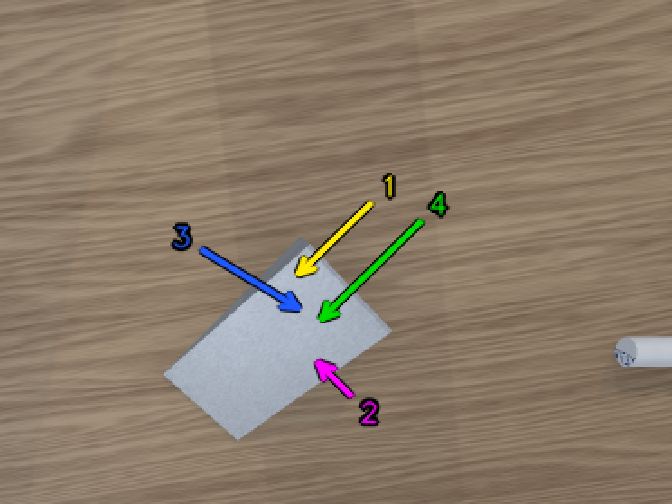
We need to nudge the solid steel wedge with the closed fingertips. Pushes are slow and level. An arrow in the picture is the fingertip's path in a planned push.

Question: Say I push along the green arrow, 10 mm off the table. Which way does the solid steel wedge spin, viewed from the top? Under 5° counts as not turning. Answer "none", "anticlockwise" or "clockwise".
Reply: clockwise
